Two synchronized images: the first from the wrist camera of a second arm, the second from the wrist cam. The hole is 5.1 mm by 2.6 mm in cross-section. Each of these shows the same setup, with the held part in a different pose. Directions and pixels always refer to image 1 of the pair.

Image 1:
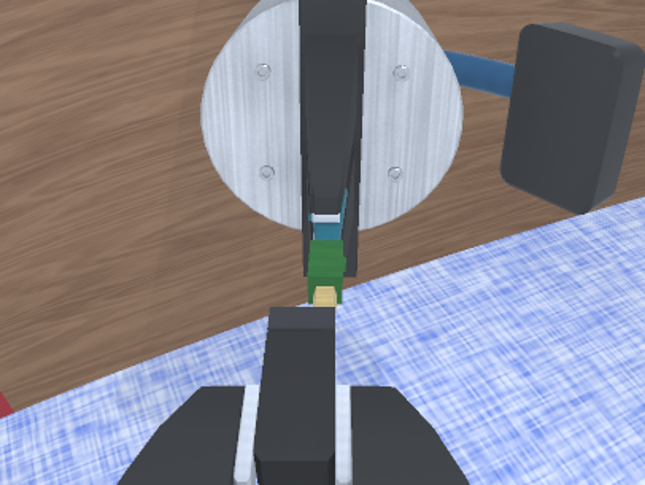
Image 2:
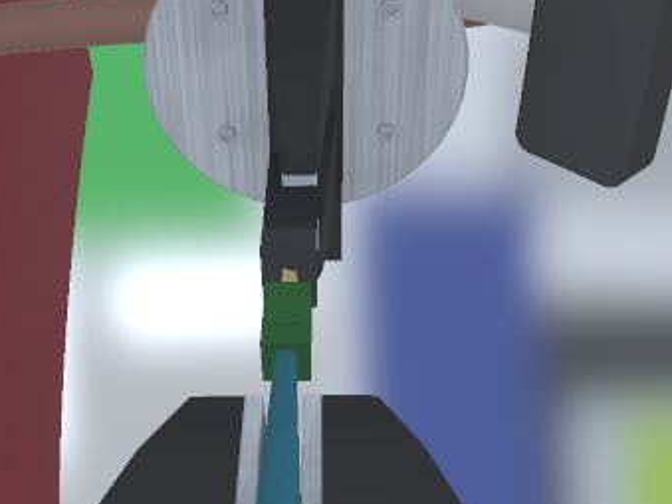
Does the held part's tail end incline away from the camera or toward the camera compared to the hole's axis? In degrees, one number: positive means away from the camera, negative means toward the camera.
0
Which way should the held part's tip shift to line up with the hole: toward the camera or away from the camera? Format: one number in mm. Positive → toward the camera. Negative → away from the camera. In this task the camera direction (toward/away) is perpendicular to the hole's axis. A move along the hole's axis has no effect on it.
-0.5
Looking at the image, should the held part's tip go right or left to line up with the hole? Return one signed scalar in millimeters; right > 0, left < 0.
-3.7
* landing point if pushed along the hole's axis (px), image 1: [324, 324]
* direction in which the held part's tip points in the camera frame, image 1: [0.01, 0.71, -0.71]
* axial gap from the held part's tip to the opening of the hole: 5.2 mm

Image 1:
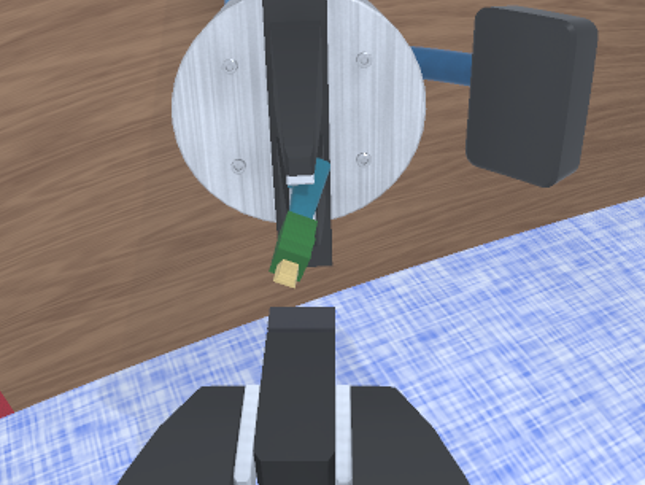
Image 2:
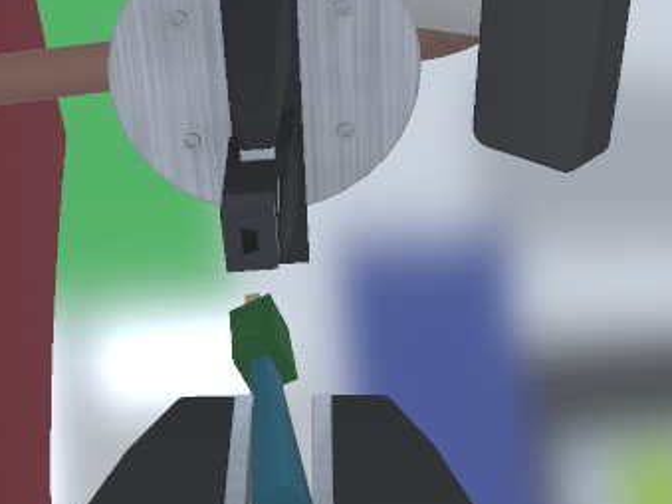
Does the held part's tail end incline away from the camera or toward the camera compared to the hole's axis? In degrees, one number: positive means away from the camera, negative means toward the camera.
-5
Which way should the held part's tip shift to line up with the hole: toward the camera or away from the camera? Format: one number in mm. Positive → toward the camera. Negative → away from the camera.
-0.6
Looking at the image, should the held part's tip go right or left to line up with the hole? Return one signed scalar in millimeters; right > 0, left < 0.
3.8
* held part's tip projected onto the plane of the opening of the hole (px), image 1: [281, 321]
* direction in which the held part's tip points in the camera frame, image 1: [-0.07, 0.76, -0.65]
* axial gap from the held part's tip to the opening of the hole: 12.3 mm
